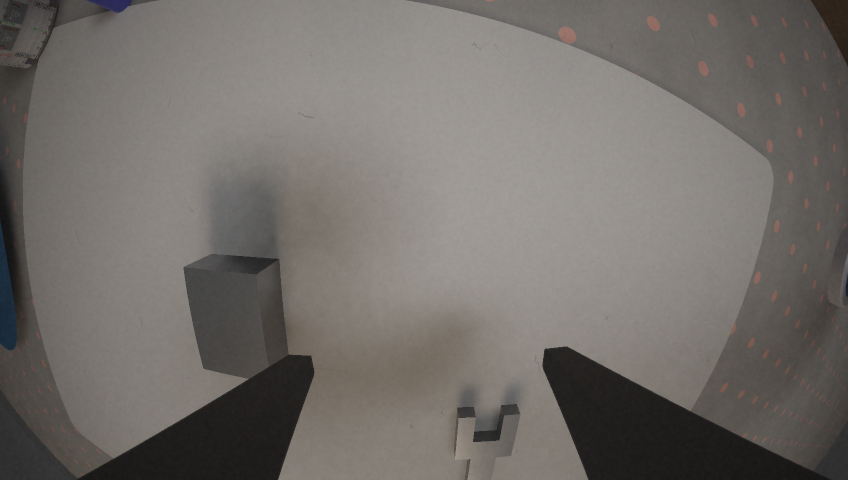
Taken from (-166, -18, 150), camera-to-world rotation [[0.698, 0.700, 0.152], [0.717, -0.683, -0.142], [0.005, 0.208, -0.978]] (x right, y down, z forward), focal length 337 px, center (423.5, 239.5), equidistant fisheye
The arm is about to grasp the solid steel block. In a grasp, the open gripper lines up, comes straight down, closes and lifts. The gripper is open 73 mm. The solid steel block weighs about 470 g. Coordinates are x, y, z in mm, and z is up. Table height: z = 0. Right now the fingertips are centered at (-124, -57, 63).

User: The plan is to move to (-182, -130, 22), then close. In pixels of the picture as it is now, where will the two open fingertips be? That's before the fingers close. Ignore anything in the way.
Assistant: (176, 317) and (299, 325)

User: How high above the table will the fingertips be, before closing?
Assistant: 22 mm

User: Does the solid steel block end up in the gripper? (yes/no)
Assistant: yes

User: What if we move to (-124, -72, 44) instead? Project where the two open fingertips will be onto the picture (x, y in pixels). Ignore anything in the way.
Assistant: (305, 357) and (498, 355)

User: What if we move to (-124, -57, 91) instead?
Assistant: (282, 423) and (577, 414)

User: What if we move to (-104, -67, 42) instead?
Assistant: (351, 381) and (535, 374)

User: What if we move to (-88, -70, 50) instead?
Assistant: (374, 420) and (556, 408)
